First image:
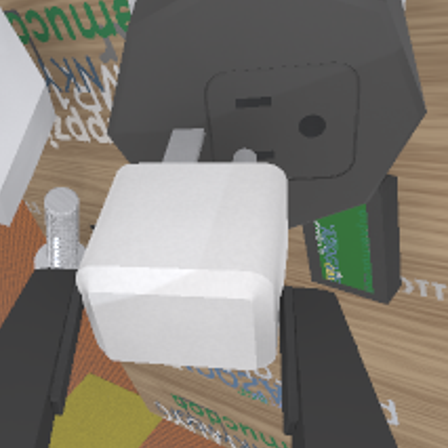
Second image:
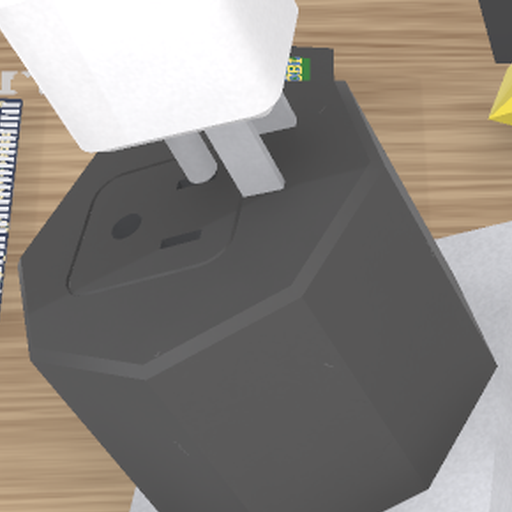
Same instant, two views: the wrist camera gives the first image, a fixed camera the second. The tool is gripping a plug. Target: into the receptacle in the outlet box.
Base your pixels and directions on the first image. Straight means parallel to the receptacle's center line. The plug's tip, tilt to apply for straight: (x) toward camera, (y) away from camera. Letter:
x
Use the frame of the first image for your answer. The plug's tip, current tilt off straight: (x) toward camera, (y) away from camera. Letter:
y
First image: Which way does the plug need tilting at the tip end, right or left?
Left
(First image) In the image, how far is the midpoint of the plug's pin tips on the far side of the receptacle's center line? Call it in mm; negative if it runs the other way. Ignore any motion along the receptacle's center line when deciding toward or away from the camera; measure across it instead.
+6.8
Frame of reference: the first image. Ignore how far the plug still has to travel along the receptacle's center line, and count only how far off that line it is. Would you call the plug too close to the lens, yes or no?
No
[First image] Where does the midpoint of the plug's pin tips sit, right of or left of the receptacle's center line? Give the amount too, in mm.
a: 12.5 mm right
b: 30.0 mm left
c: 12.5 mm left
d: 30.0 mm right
c
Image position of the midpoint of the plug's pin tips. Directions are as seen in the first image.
(217, 157)
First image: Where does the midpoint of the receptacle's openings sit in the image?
(281, 128)
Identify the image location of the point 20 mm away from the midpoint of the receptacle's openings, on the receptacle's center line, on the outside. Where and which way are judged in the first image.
(280, 196)
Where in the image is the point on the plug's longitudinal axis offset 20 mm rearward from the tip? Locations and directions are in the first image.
(201, 220)
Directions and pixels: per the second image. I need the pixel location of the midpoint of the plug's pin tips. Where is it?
(239, 166)
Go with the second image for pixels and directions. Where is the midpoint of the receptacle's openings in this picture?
(159, 217)
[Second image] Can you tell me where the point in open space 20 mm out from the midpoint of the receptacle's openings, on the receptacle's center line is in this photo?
(90, 119)
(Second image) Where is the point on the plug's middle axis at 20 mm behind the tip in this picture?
(181, 66)
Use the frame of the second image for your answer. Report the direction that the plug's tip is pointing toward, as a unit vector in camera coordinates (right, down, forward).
[0.43, 0.58, 0.69]
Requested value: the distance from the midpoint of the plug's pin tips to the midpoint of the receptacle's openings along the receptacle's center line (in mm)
1.1
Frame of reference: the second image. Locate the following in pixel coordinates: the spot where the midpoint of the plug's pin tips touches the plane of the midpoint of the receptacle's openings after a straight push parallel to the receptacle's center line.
(243, 171)
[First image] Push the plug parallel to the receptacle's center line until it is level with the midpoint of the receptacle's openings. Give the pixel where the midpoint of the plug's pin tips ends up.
(217, 153)
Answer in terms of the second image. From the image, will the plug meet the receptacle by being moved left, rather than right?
Yes
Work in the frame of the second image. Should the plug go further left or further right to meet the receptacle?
left
